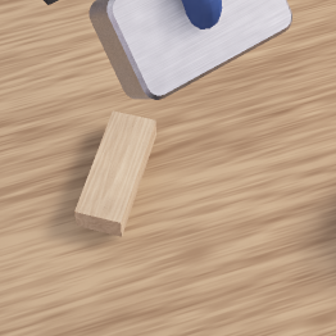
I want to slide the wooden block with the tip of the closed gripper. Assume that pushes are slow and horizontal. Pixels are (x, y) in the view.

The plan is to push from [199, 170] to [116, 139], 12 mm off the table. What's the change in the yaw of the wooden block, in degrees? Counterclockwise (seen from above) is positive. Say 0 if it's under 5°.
39
